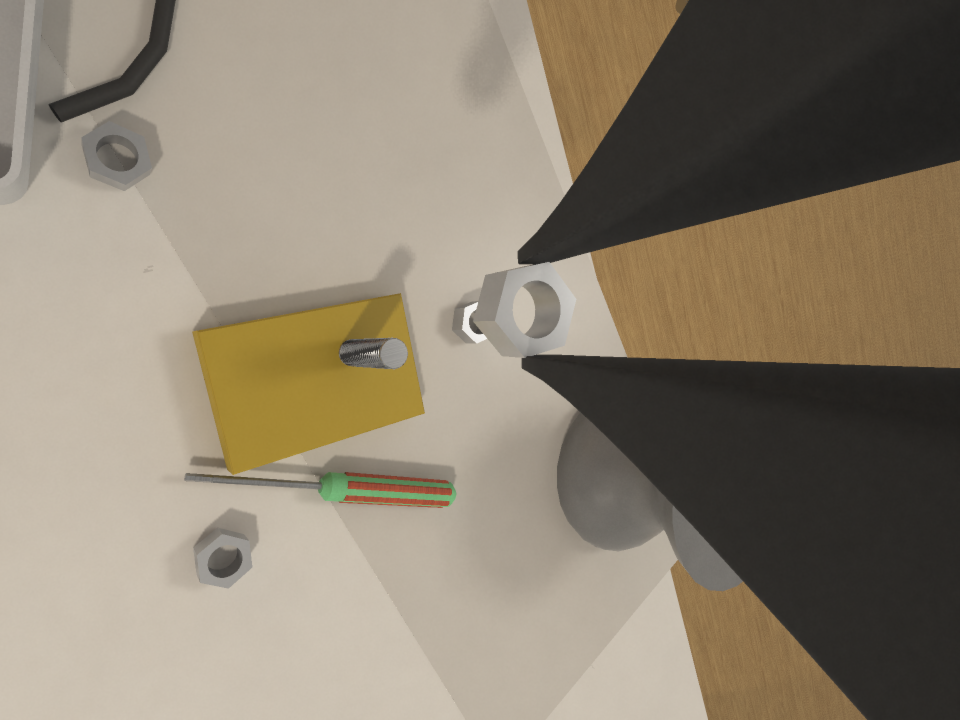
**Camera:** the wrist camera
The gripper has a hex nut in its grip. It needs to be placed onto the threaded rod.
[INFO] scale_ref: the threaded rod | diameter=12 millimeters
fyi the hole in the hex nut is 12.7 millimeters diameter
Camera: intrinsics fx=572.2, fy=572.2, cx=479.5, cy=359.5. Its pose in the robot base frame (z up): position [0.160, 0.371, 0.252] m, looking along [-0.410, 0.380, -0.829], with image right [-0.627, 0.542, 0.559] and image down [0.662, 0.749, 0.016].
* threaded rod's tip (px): [394, 353]
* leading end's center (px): [512, 310]
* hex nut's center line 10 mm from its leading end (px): [536, 309]
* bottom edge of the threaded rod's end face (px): [395, 368]
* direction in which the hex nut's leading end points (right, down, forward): [-0.48, -0.05, 0.88]
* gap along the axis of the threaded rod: 87.0 mm
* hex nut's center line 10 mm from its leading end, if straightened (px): [540, 308]
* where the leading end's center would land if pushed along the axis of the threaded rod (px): [367, 324]
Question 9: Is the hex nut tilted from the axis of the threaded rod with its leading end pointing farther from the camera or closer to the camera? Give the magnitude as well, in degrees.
5° farther
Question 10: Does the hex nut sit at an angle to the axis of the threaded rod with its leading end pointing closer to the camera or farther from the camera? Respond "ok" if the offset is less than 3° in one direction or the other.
farther
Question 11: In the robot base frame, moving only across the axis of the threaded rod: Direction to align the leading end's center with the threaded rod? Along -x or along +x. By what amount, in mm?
1.1 mm -x
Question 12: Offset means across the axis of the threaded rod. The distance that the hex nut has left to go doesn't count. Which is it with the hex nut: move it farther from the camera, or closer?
Move it farther from the camera, 10.3 mm.
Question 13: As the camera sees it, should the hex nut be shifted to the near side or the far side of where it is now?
the far side
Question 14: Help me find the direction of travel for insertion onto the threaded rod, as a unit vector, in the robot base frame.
[0.00, 0.00, -1.00]
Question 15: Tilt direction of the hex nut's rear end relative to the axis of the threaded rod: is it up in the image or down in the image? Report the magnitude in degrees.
1° down
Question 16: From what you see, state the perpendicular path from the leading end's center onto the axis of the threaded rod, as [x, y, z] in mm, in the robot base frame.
[-1.1, 15.2, 0.0]
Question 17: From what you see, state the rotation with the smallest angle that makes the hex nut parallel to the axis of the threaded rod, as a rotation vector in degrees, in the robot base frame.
[-2, -5, 0]
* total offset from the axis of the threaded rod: 15.2 mm
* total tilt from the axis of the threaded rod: 6°
